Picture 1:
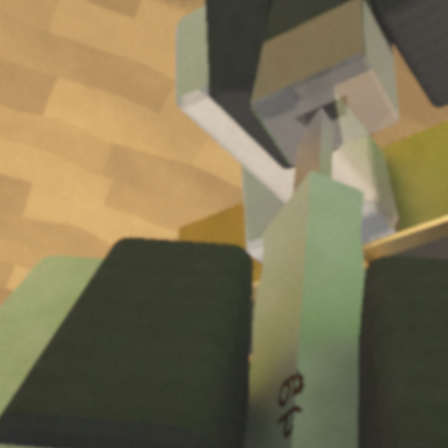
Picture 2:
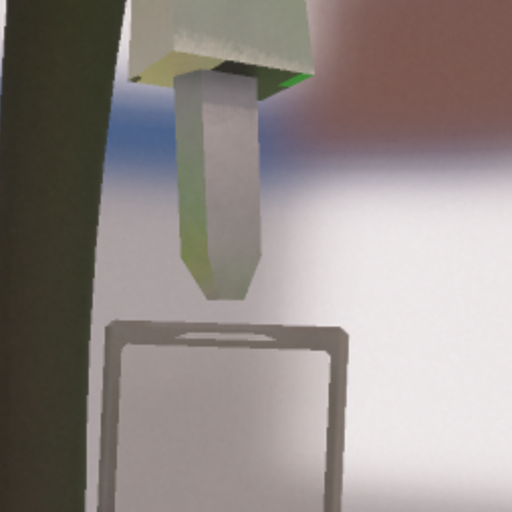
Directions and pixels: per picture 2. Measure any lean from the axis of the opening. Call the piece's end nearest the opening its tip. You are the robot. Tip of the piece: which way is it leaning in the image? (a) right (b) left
a
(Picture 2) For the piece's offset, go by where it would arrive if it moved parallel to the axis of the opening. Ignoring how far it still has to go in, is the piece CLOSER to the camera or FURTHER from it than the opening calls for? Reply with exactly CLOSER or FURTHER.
FURTHER
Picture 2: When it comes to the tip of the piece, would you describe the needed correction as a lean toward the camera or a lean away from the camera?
Toward
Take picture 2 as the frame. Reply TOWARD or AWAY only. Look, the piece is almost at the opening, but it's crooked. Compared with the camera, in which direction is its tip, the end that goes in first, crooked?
AWAY
